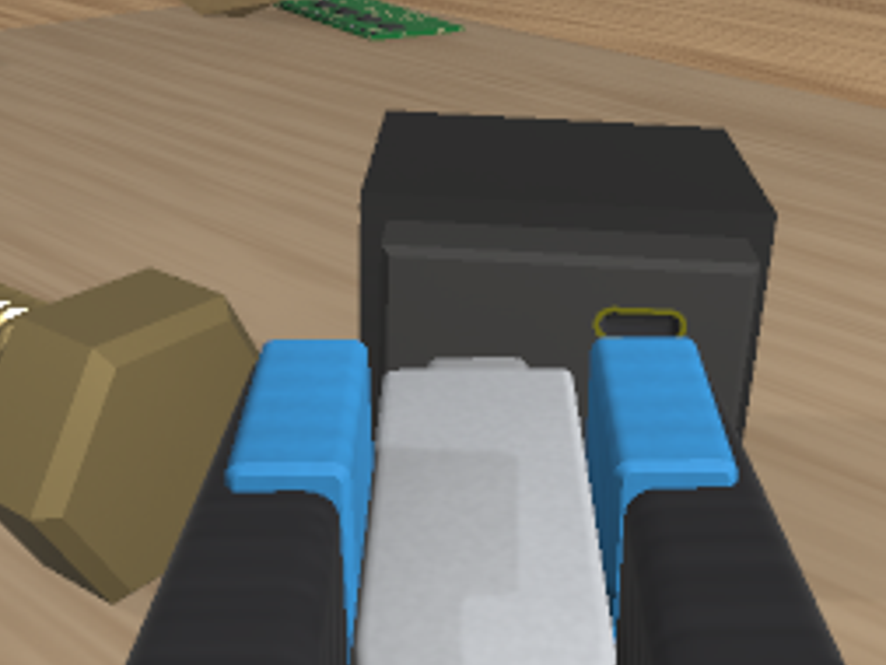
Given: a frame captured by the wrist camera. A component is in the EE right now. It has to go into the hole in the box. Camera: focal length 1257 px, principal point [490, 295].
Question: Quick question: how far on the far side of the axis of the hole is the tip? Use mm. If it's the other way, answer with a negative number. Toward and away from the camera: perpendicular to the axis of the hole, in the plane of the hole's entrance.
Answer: -10.9

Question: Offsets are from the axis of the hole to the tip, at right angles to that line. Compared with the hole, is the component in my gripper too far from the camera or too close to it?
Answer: It's too close to the camera.

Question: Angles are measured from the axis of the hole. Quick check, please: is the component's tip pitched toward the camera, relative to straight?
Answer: Yes

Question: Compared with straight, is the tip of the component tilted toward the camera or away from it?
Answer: The tip is tilted 2° toward the camera.

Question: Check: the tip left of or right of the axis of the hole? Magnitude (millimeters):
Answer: 15.3 mm left

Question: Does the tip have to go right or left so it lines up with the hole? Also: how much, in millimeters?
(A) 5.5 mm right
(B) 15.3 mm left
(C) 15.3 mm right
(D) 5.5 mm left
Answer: C

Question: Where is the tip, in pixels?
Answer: [477, 369]

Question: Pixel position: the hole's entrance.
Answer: [640, 325]

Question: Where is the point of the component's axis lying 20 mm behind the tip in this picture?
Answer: [479, 514]

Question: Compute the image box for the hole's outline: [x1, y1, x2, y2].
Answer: [599, 312, 681, 338]

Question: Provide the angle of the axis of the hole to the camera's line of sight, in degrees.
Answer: 25

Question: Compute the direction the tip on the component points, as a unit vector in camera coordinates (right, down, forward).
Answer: [-0.02, -0.43, 0.90]

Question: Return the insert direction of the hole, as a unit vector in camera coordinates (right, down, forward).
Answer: [0.00, -0.39, 0.92]

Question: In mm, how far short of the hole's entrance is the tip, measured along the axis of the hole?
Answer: 27.8 mm

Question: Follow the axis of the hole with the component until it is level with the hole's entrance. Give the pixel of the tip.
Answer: [480, 247]

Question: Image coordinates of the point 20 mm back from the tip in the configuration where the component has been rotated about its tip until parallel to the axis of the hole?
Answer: [473, 503]

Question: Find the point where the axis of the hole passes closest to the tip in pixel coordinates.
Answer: [675, 463]
